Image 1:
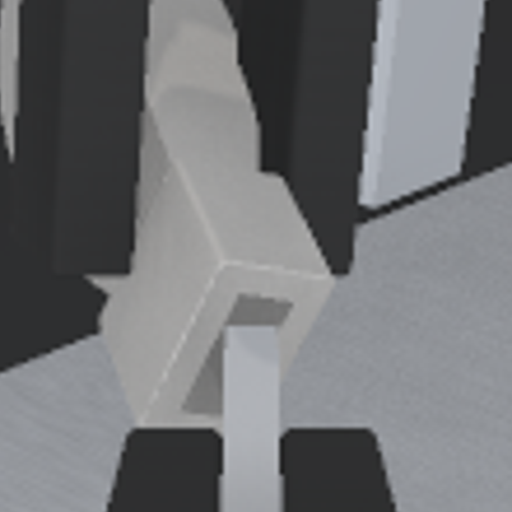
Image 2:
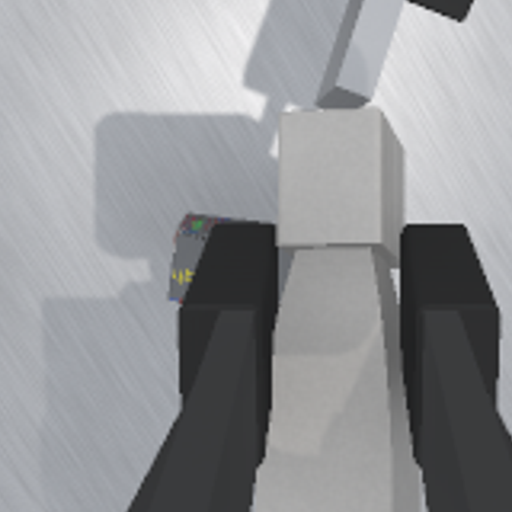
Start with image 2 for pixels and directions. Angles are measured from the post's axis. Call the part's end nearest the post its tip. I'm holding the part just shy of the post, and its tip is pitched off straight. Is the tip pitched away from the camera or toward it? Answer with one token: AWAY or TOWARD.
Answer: AWAY
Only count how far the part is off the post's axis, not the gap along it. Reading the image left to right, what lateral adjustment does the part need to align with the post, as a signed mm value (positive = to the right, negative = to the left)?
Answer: -1.7 mm
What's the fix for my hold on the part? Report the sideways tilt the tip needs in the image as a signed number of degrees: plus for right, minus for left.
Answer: 17.7°
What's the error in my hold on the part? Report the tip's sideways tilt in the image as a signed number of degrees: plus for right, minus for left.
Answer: -17.7°
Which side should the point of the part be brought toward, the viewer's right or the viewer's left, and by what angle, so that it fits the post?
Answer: The viewer's right, 17.7°
